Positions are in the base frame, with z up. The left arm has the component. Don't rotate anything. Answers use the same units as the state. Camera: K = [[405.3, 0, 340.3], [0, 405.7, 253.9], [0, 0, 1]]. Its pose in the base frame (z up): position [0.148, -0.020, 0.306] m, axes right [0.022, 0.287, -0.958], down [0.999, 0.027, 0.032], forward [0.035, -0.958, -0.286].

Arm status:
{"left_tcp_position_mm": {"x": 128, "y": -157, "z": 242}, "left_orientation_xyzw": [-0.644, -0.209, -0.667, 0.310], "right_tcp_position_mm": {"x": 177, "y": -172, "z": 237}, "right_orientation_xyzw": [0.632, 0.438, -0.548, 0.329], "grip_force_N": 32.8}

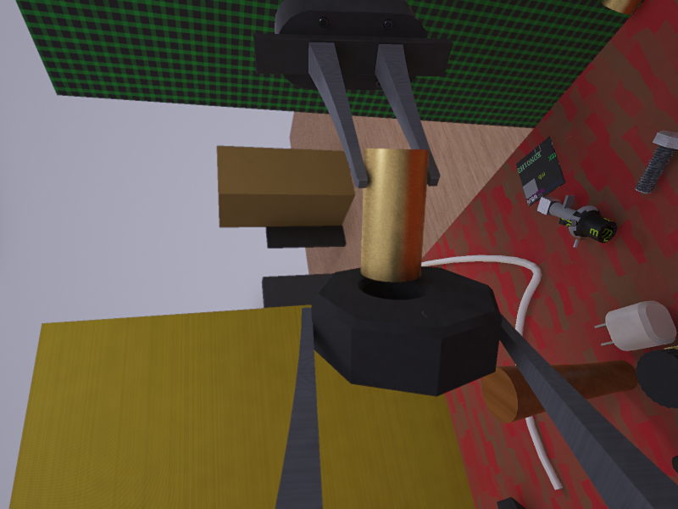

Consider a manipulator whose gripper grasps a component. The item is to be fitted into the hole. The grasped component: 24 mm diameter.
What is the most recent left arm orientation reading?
[-0.644, -0.209, -0.667, 0.310]
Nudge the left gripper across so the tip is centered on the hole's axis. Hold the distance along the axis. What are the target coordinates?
{"x": 130, "y": -150, "z": 243}
